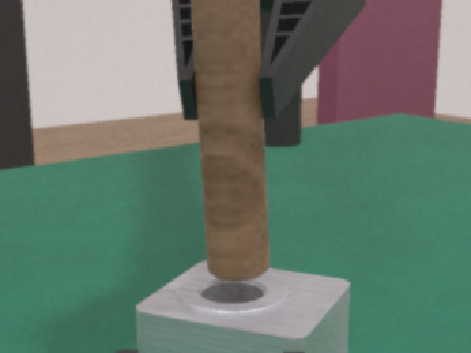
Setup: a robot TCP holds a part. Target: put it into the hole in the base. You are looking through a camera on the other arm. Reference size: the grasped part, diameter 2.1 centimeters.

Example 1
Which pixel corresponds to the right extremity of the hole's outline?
(263, 289)
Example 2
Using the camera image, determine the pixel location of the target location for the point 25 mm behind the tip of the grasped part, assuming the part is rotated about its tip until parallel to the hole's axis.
(238, 200)
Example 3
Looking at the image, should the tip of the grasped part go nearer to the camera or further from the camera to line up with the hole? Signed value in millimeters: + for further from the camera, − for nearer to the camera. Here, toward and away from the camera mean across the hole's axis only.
1.4
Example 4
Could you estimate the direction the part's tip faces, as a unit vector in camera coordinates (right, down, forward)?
[0.05, 0.97, 0.25]
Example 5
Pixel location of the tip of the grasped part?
(238, 272)
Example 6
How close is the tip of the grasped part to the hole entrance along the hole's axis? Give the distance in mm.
6.7 mm
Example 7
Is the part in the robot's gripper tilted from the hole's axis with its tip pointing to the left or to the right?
right
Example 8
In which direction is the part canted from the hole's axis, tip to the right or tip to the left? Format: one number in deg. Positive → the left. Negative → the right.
-2.7
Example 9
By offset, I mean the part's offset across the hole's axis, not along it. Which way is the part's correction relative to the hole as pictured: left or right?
Left
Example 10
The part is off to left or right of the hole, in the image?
Right
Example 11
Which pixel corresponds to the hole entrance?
(232, 290)
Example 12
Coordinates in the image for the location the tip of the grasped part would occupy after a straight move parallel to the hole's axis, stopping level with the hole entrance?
(239, 291)
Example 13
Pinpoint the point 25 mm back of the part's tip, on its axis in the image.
(235, 200)
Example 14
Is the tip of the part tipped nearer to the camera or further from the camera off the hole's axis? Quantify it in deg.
1.3 degrees nearer
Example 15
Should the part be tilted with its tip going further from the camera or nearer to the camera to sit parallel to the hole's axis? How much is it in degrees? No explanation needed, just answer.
1.3 degrees further
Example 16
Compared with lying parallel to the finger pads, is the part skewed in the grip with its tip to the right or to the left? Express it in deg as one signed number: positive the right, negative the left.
0.0
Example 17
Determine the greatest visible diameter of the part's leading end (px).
50
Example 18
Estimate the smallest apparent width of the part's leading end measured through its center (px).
16
